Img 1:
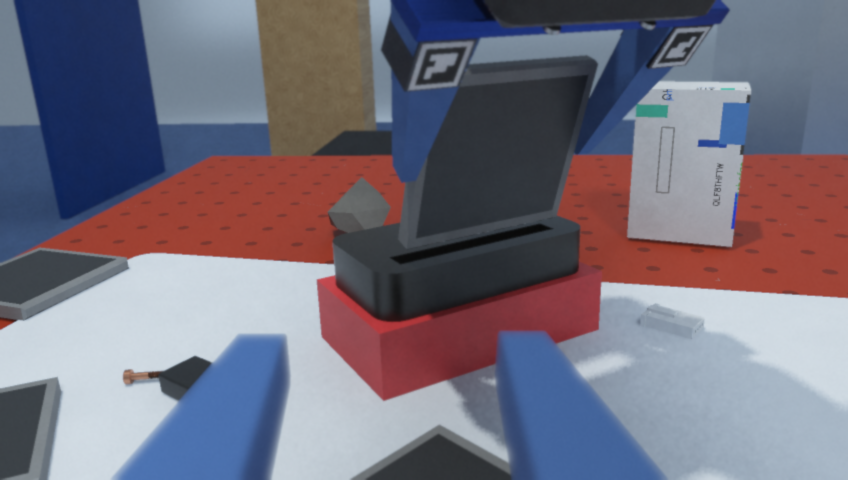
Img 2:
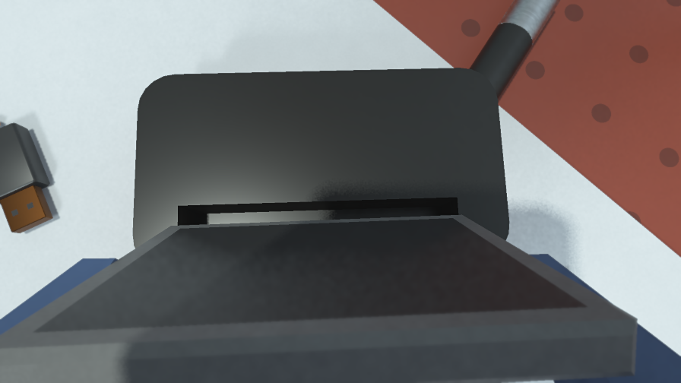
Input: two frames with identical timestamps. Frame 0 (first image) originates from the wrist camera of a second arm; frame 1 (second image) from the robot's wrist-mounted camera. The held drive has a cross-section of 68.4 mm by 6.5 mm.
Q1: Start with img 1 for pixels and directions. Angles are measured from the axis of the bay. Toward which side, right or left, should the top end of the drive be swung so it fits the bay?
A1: left
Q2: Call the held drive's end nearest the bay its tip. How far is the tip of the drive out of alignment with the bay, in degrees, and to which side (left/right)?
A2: 10 degrees, left
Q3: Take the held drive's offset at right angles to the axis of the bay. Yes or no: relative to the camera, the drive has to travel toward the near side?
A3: No
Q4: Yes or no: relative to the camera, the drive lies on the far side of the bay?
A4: No
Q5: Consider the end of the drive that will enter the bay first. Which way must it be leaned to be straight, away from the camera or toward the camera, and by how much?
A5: Toward the camera, 14°
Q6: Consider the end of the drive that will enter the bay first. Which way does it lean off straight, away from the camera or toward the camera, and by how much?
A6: Away from the camera, 14°
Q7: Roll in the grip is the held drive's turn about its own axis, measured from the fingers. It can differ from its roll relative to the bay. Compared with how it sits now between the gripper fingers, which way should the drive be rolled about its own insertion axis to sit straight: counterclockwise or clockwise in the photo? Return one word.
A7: clockwise
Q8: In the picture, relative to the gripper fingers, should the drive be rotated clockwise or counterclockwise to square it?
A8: It should be rotated clockwise.
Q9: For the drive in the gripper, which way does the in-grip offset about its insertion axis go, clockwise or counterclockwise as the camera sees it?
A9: counterclockwise
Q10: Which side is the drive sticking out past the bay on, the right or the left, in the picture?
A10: right
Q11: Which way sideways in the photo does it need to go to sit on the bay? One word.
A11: left
